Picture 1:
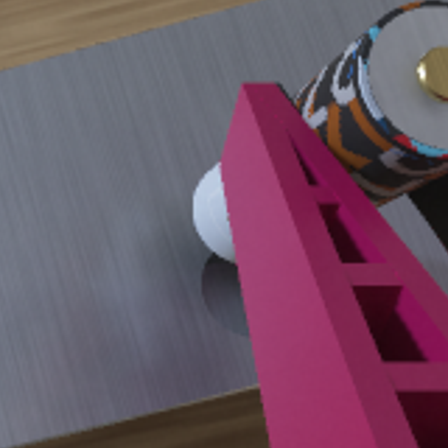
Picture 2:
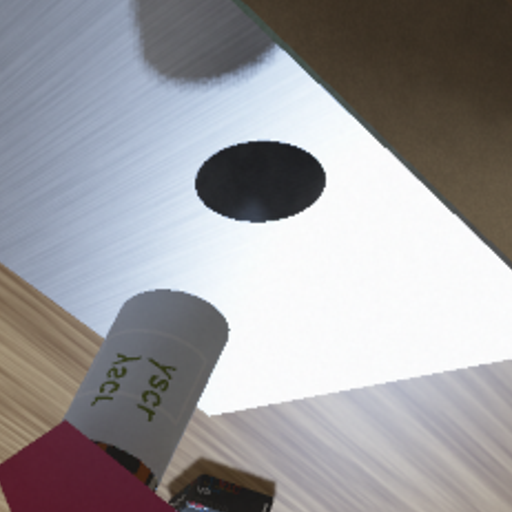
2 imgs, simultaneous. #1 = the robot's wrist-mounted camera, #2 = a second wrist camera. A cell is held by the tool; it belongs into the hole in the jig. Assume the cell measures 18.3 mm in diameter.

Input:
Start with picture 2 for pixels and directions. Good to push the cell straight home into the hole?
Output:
No. Swing the cell's rear end 4.3 degrees to the right and 5.4 degrees away from the viewer, pivoting on its tip. Shift the cell 4.6 mm to the right and 9.6 mm toward the viewer. Then slide it straight in.
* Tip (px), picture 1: (246, 212)
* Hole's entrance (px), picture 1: (253, 286)
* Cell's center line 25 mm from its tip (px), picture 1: (302, 173)
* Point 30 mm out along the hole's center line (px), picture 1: (293, 258)
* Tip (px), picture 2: (173, 324)
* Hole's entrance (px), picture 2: (257, 183)
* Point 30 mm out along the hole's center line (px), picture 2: (200, 335)
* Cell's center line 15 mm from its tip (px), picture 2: (139, 391)
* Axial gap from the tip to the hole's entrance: 22.8 mm
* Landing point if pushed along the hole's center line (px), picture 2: (214, 217)
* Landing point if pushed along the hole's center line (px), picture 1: (221, 238)
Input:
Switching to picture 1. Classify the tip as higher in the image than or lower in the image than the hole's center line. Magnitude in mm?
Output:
Higher, 9.3 mm
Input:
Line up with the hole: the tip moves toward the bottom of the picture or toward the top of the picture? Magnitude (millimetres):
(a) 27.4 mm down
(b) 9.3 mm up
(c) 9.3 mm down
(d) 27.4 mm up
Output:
c
